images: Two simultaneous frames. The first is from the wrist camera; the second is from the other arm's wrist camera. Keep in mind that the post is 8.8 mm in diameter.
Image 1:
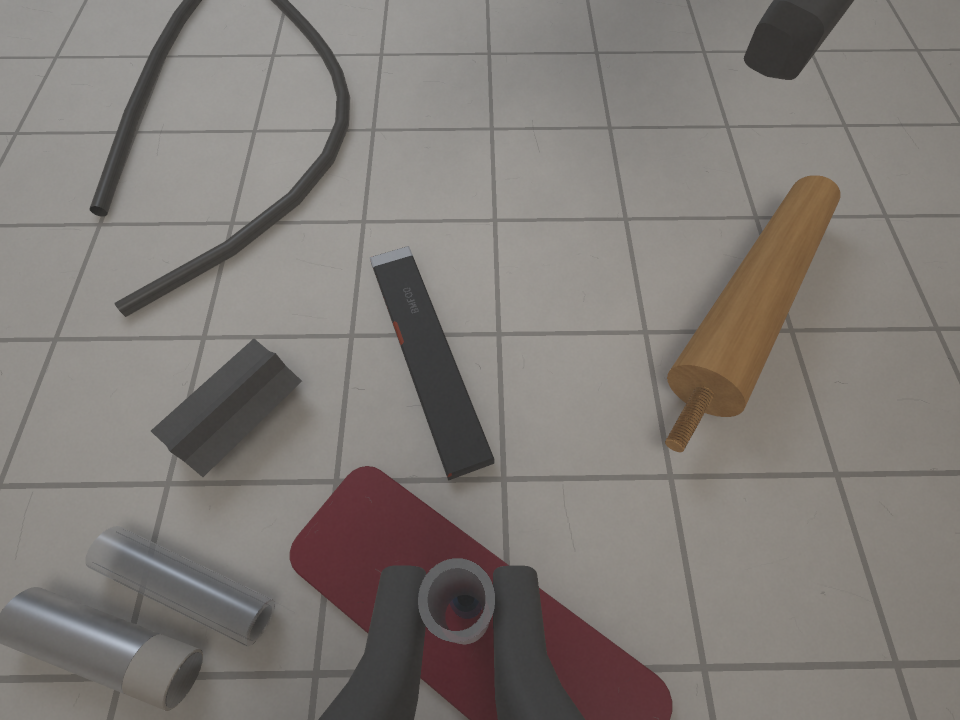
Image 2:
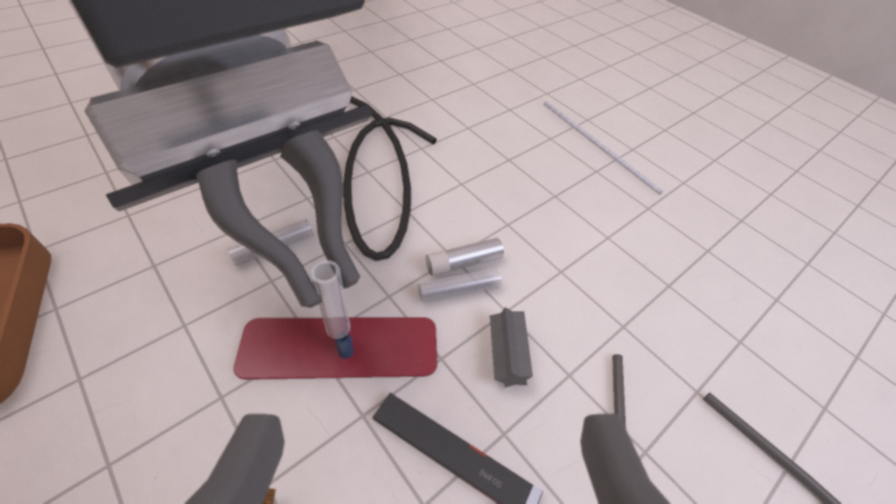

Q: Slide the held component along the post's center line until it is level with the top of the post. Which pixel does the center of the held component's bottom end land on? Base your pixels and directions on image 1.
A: (464, 616)
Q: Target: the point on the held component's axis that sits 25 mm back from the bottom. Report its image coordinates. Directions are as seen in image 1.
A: (461, 609)
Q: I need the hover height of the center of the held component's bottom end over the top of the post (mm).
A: 2.3
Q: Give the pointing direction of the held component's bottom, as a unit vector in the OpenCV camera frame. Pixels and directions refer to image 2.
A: [-0.09, 0.62, 0.78]
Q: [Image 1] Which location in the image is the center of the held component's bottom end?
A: (464, 615)
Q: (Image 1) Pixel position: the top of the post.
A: (465, 596)
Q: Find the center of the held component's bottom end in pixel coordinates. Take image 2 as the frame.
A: (338, 328)
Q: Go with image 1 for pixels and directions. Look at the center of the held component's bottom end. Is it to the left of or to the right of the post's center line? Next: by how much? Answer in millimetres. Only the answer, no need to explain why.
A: 0.2 mm left
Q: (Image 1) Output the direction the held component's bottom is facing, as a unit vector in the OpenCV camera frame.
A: [0.00, 0.46, 0.89]
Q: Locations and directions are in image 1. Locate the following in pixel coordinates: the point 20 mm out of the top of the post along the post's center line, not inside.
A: (463, 589)
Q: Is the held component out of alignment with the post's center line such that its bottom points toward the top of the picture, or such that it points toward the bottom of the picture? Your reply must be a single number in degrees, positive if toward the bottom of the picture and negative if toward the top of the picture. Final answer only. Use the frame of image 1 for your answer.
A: 0
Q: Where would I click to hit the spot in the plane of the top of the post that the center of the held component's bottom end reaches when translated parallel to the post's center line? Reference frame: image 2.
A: (338, 330)
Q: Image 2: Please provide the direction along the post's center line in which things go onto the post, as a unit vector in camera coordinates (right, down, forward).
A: [-0.08, 0.62, 0.78]
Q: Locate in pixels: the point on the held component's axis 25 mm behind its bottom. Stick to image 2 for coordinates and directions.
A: (332, 303)
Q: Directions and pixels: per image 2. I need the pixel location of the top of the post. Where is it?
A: (342, 336)
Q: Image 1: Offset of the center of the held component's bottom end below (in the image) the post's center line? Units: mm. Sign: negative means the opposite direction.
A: 4.4
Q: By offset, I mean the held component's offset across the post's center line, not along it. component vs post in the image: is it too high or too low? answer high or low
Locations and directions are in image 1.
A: low
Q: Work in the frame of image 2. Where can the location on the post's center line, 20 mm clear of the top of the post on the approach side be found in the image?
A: (338, 317)
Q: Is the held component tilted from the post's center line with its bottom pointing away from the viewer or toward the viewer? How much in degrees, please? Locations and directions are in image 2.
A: 0 deg
